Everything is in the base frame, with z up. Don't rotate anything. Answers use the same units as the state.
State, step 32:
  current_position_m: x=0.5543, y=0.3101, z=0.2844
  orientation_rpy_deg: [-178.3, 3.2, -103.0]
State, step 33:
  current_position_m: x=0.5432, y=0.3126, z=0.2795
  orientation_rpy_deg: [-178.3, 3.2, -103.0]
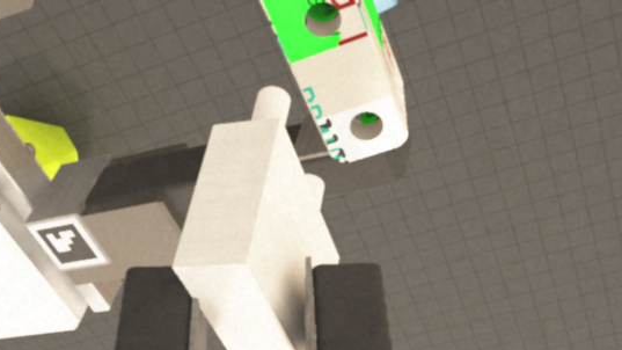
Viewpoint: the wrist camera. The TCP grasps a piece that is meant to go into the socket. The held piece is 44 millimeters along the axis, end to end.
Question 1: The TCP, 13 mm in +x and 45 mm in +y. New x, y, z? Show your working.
Now at x=0.5432, y=0.3126, z=0.2795
Move by x=0.0130, y=0.0450, z=0.0000
x: 0.5432 + 0.0130 = 0.5562
y: 0.3126 + 0.0450 = 0.3576
z: 0.2795 + 0.0000 = 0.2795
Answer: x=0.5562, y=0.3576, z=0.2795
